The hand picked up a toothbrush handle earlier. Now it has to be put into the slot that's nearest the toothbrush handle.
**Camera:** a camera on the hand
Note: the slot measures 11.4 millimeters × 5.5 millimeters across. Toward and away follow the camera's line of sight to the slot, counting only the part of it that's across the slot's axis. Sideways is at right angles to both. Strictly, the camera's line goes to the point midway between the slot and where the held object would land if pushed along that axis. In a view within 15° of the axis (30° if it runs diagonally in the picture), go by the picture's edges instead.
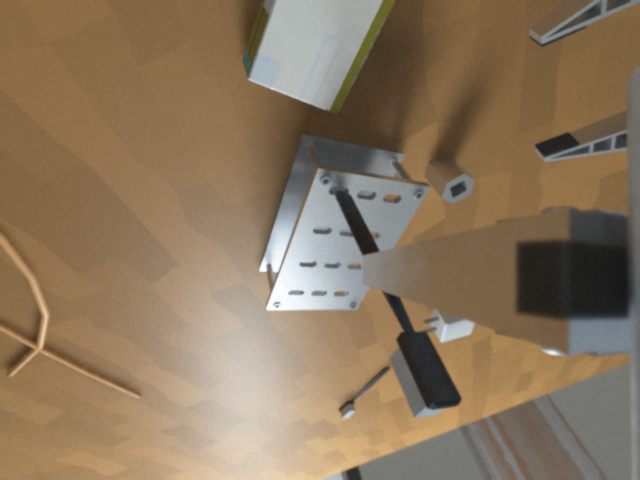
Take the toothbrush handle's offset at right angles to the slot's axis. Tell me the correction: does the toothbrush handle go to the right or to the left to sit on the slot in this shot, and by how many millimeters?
To the left, 0.9 millimeters
